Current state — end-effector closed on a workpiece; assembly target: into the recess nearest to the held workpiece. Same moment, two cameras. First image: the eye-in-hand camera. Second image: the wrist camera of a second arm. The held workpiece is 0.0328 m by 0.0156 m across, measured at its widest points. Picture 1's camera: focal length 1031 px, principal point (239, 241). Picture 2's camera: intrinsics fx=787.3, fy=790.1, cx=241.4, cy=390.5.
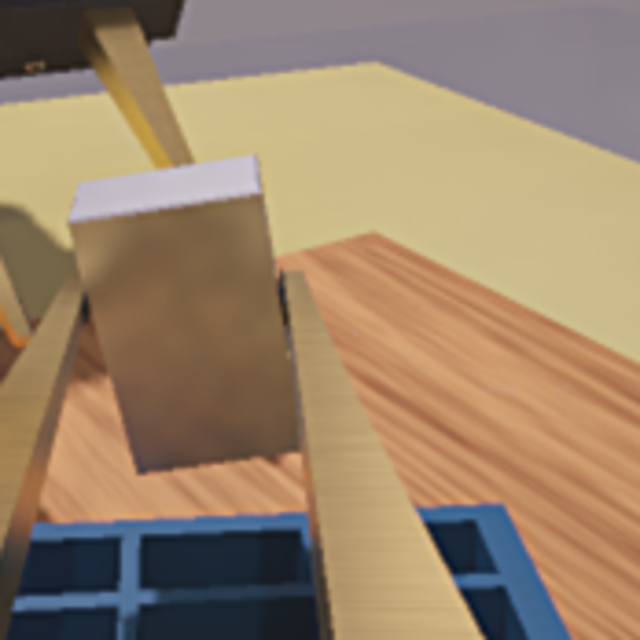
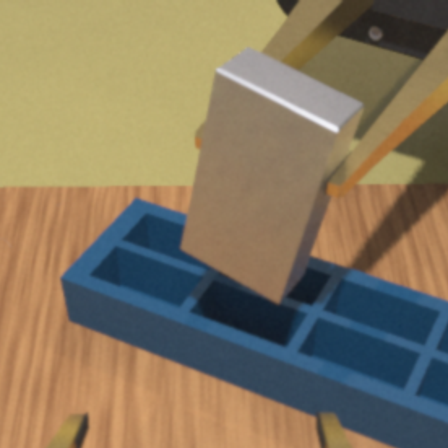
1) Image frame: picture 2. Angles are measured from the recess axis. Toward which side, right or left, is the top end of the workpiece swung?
right
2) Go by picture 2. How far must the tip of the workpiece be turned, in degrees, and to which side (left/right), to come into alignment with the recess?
11 degrees, right
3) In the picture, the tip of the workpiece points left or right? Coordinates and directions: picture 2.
left
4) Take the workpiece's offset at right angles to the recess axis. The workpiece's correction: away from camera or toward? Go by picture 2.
Away from the camera.
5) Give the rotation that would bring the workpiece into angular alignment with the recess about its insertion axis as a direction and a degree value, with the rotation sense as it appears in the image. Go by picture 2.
anticlockwise 4 deg
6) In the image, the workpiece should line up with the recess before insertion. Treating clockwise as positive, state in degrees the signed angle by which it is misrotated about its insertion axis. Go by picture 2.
+4°
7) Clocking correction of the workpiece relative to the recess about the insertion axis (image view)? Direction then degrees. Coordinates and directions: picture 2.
CCW 4 deg
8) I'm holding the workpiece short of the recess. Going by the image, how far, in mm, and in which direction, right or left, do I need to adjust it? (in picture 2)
2 mm, right
